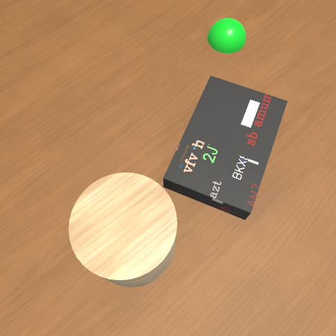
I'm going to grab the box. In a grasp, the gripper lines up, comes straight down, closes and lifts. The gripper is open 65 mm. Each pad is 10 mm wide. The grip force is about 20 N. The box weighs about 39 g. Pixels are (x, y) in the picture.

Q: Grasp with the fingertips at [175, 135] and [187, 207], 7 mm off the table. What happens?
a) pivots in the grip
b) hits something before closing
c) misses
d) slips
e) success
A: d
